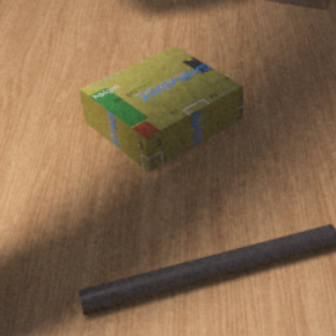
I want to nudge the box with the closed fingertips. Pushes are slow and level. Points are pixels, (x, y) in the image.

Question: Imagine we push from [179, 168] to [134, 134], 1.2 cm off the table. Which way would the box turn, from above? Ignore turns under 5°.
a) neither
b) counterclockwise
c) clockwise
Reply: c
